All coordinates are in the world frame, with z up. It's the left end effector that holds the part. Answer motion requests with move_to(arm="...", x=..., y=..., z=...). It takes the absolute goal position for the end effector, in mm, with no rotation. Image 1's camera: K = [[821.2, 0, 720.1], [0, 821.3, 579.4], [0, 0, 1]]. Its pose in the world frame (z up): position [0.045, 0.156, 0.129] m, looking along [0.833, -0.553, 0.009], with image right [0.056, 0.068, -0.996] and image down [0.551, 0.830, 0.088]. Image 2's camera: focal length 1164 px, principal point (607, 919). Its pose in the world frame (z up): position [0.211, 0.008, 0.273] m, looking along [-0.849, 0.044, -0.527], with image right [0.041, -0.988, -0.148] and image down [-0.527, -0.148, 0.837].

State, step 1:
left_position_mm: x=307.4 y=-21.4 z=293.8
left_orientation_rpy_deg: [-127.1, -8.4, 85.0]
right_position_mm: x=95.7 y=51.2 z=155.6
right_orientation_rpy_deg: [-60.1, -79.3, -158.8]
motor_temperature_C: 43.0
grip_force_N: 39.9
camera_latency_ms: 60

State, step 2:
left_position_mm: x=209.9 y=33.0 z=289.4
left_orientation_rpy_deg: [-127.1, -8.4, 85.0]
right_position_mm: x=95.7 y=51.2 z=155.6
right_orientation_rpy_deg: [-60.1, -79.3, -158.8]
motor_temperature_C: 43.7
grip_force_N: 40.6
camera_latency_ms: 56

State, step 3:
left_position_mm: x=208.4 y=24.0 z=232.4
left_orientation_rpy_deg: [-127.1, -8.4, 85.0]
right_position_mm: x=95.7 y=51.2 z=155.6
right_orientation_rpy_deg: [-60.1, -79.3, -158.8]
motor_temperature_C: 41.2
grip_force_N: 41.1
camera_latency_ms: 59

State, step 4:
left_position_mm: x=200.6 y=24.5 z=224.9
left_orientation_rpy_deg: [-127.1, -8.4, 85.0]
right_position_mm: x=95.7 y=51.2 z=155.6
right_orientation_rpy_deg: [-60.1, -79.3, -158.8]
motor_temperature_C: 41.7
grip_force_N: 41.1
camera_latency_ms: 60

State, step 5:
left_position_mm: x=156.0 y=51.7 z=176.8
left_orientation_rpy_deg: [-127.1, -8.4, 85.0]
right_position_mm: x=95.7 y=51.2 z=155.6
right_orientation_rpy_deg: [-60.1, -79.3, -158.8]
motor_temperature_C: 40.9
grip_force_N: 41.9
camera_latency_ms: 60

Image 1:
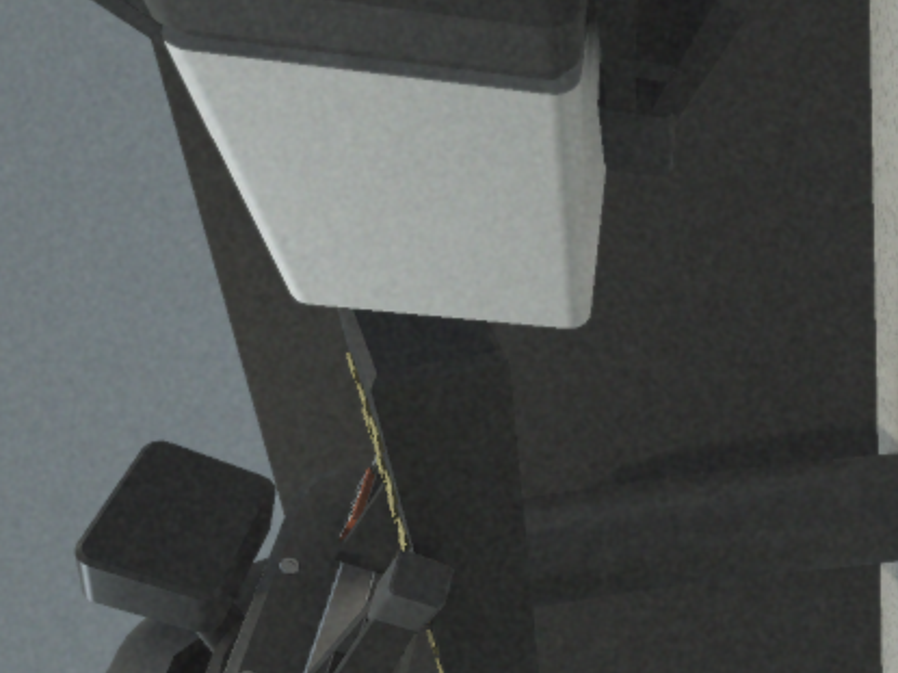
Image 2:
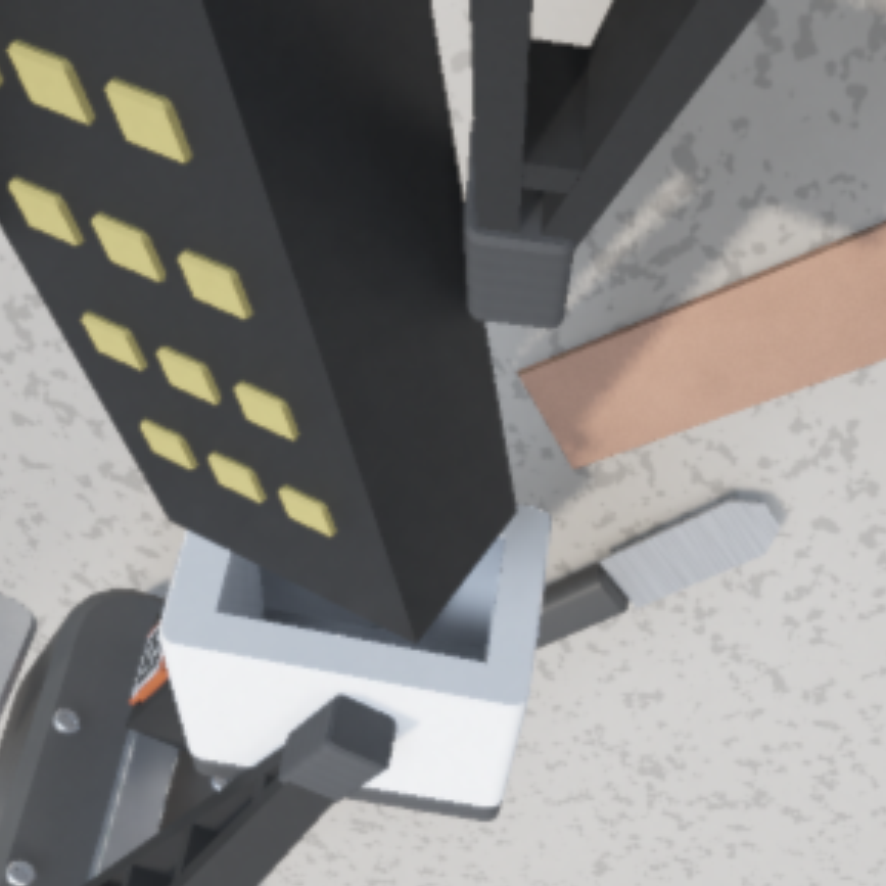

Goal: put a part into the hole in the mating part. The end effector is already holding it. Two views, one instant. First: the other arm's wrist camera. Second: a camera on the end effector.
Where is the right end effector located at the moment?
x=95.7 y=51.2 z=155.6
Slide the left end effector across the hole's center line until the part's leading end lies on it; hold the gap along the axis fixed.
move_to(arm="left", x=158.1, y=52.0, z=164.5)
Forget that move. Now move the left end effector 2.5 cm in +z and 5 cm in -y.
move_to(arm="left", x=156.0, y=1.7, z=201.8)
